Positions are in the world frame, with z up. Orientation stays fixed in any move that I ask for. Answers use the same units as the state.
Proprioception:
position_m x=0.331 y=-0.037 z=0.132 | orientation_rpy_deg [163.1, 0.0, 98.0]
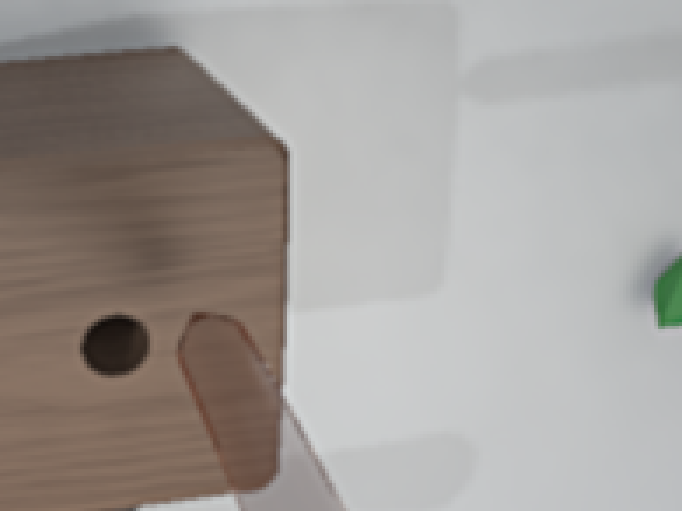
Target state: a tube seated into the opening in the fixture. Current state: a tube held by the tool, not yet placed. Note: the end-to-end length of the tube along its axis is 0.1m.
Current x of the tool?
0.331
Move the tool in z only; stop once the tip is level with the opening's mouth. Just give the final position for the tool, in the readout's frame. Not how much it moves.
x=0.331 y=-0.037 z=0.114
